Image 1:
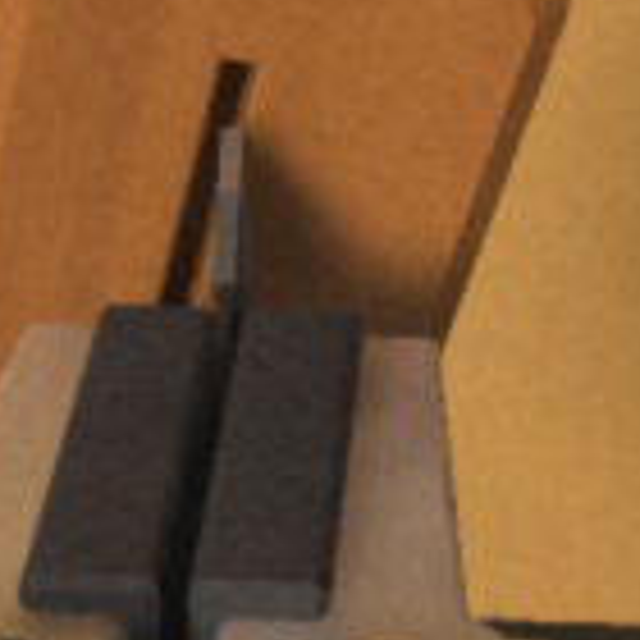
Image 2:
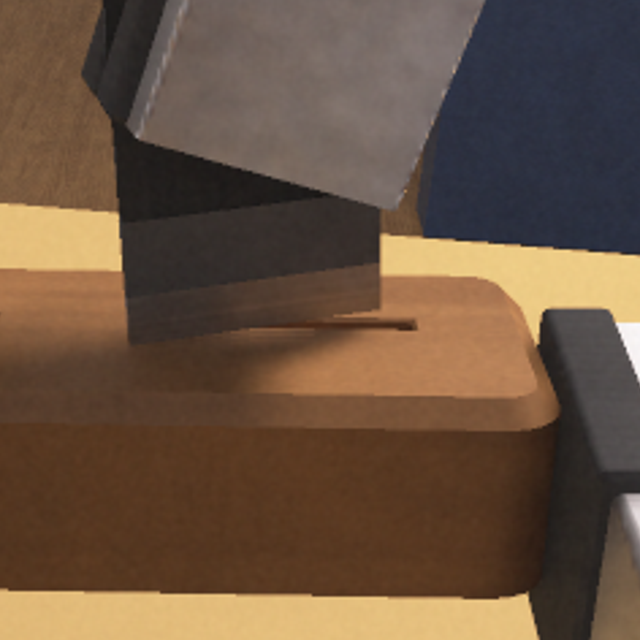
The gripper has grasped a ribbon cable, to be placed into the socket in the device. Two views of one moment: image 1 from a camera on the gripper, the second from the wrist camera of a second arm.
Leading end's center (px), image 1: x=241, y=263
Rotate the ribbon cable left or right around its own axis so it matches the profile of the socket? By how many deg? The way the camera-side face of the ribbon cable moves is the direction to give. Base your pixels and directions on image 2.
13.8° left
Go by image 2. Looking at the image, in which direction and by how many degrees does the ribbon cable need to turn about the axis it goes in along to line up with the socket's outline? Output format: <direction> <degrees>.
clockwise 13.8
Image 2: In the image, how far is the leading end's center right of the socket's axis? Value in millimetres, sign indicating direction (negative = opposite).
-2.1
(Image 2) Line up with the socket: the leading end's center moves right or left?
Right
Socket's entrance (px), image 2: x=282, y=322
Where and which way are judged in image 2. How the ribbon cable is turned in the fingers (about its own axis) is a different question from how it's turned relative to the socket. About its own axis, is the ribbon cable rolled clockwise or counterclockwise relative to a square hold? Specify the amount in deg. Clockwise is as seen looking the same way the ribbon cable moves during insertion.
0.0°
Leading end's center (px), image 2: x=255, y=325
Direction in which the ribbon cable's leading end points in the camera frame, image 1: [0.00, -0.80, 0.61]
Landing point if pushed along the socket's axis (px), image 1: x=242, y=251
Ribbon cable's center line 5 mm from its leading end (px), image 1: x=237, y=337
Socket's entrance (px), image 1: x=201, y=214
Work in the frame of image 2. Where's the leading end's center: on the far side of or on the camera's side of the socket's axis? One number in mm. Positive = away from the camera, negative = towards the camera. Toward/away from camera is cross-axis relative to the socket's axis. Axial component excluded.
-2.6
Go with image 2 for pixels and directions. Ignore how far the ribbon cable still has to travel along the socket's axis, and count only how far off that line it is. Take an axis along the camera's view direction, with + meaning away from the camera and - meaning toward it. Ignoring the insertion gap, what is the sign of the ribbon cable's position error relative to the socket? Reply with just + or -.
-
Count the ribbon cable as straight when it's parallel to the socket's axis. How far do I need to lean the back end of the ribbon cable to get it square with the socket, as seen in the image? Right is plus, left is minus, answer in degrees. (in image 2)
3.6°
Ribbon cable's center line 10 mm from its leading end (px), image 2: x=250, y=204
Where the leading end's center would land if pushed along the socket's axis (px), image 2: x=255, y=334
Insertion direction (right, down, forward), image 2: [-0.01, 0.90, 0.43]
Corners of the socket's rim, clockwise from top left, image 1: x=223, y=61, x=259, y=68, x=182, y=351, x=149, y=346
